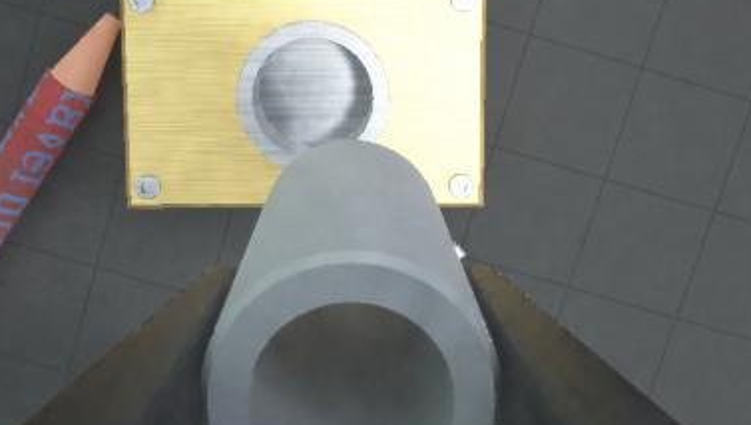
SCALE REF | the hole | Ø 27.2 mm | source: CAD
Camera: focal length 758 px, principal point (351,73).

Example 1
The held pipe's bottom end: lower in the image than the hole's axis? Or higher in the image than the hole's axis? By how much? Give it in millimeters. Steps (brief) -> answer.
Tip at (351,226), hole at (312,98)
Gap along the axis ≈ 57.0 mm
Pushed straight in, it lands at (351,148)
Its miss has a component of 49.9 px down in the image
Scale that way ≈ 4.45 px/mm
Offset = 49.9 / 4.45 = 11.2 mm
=> 11.2 mm lower
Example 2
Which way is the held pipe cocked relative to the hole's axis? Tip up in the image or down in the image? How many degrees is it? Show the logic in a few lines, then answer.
Tip at (351,226)
30 mm back along its center line: (351,313)
If it were straight, that would be at (351,311)
The difference has a component of 2.5 px down in the image
At about 8.83 px/mm, that's 2.5 / 8.83 = 0.3 mm
Its rear end leans asin(0.3 / 30) = 1° that way, so its tip points up in the image
=> 1° up
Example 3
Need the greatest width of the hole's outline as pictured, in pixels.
122
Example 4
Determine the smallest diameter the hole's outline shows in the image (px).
120
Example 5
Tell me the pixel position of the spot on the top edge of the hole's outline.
(312,37)
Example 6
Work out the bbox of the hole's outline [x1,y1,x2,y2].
[252, 37, 373, 158]
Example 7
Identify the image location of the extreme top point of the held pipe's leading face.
(351,139)
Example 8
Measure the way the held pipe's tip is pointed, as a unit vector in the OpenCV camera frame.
[0.00, -0.11, 0.99]
